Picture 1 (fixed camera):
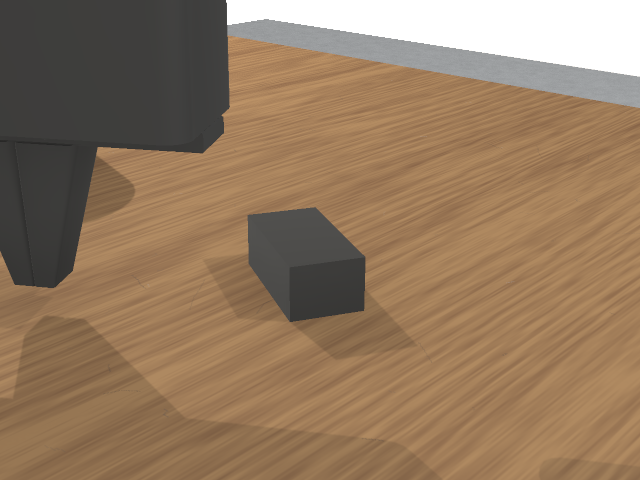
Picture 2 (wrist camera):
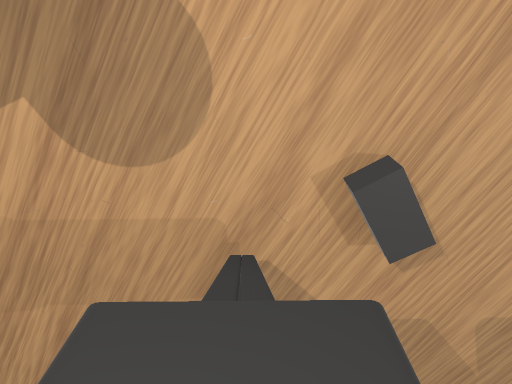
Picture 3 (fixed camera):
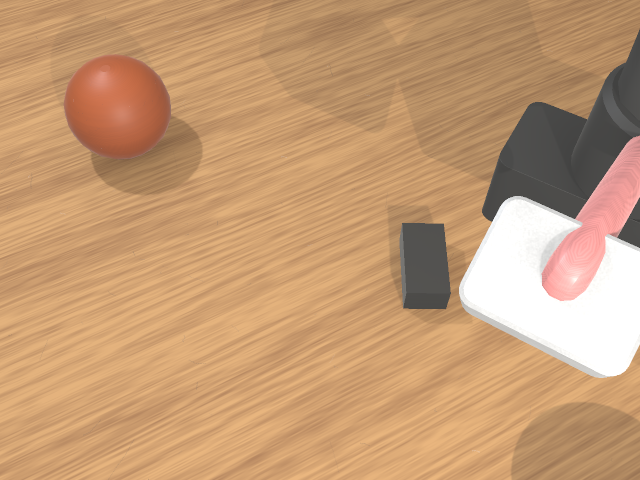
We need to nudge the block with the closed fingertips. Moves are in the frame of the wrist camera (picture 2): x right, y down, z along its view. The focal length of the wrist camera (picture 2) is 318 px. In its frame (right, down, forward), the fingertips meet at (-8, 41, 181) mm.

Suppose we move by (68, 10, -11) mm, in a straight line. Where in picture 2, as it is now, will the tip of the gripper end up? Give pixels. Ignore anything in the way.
(368, 288)

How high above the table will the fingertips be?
25 mm

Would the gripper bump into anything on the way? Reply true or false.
false

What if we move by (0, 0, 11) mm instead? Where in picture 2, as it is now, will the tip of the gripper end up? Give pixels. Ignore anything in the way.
(243, 260)

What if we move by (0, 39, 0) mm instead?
(242, 333)

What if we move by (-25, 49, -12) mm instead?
(193, 362)

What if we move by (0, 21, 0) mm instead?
(242, 301)
